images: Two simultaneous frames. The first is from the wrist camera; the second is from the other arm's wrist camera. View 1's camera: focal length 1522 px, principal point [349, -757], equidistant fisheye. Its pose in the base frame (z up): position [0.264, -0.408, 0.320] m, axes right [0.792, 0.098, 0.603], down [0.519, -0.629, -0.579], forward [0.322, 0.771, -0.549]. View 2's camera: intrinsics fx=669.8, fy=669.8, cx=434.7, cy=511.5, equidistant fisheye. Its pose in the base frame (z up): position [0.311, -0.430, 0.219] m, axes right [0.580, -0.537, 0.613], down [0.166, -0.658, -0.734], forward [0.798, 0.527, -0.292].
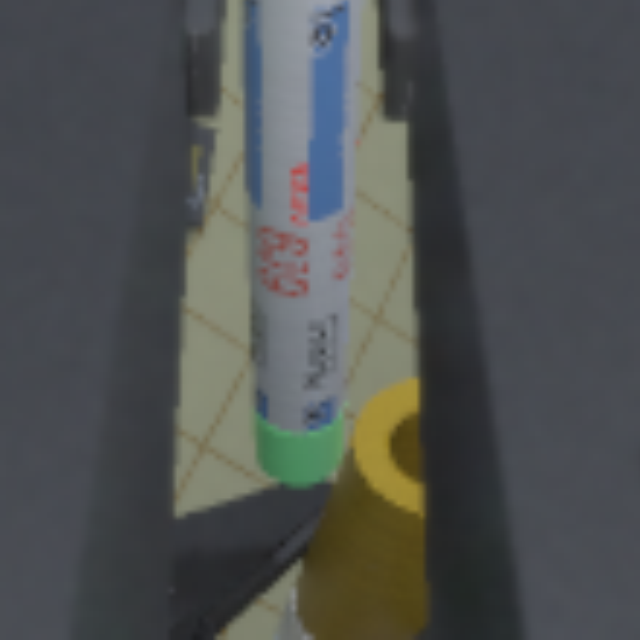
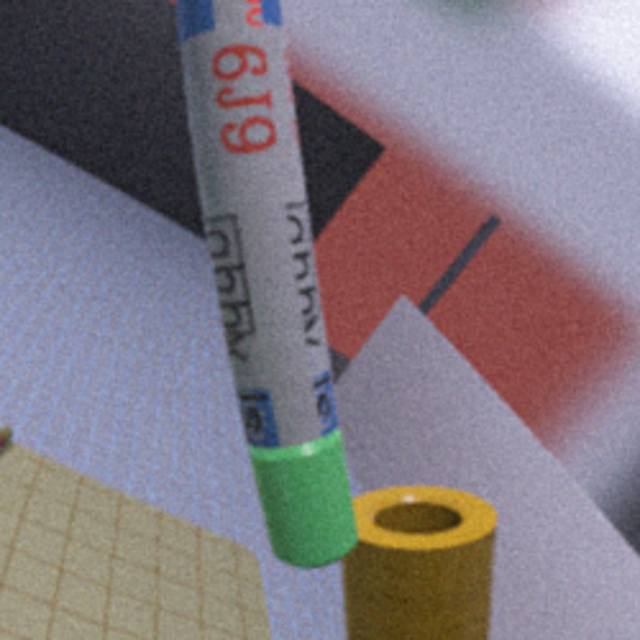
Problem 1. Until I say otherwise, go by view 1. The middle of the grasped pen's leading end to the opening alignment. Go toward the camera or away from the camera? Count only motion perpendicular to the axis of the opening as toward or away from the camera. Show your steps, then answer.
View 1: leading end at [298, 455], opening at [439, 445]
View 2: leading end at [317, 551], opening at [418, 513]
Let g be the gap along the axis, d the offset away from view 1's camera, and s the offset to the right in view 1
s ≈ -12.1 mm
In view 1 it looks -6.1 mm out along the axis: 0.51 g + 0.86 d + 0.06 s = -6.1
In view 2 it looks -3.5 mm out along the axis: 0.92 g + 0.37 d + 0.13 s = -3.5
Solving: g = 0.5 mm, d = -6.6 mm
So: away
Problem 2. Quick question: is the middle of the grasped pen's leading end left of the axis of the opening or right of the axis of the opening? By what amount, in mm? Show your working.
Leading end at [298, 455], opening at [439, 445]
Gap along the axis ≈ 0.6 mm
Pushed straight in, it lands at [297, 457]
Its miss has a component of 127.6 px left
Scale that way ≈ 10.55 px/mm
Offset = 127.6 / 10.55 = 12.1 mm
So: left, 12.1 mm
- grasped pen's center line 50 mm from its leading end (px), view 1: [300, 137]
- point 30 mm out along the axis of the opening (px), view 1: [510, 285]
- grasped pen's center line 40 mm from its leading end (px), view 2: [239, 93]
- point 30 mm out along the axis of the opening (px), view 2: [419, 219]
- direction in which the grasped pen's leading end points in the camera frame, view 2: [0.10, 0.89, 0.45]
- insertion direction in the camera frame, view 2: [-0.01, 0.92, 0.39]
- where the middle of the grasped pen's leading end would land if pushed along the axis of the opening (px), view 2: [317, 557]
